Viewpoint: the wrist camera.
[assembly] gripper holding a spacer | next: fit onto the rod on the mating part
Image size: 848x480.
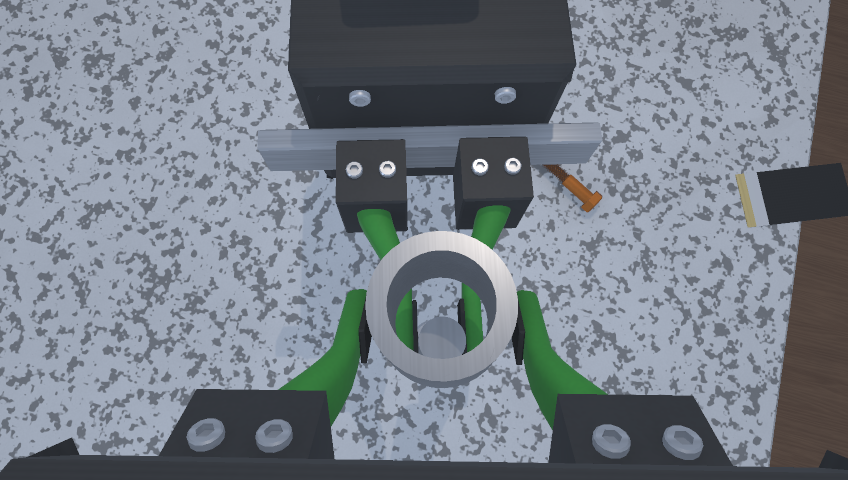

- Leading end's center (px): (441, 322)
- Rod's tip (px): (442, 340)
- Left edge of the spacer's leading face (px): (377, 322)
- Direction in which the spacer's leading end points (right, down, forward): [0.03, 0.32, 0.95]

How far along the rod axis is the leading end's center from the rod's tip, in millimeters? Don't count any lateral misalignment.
Can't tell exactly from nearly end-on: probably 0 to 8 mm. A side view would help.
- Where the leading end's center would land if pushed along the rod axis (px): (440, 324)
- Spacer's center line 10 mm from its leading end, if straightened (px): (444, 318)

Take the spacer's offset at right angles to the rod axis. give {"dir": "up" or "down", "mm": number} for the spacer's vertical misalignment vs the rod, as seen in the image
{"dir": "up", "mm": 4}

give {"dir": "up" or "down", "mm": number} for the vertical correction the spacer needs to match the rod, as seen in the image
{"dir": "down", "mm": 4}

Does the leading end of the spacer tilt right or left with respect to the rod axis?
Right

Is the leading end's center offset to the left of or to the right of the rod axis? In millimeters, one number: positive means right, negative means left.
0

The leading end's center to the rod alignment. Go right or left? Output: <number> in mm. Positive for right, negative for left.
0

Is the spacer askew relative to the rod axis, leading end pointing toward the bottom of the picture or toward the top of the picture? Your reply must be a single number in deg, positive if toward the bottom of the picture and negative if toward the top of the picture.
6

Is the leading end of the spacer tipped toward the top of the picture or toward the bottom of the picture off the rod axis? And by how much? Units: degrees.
Down, 6°
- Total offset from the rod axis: 4 mm
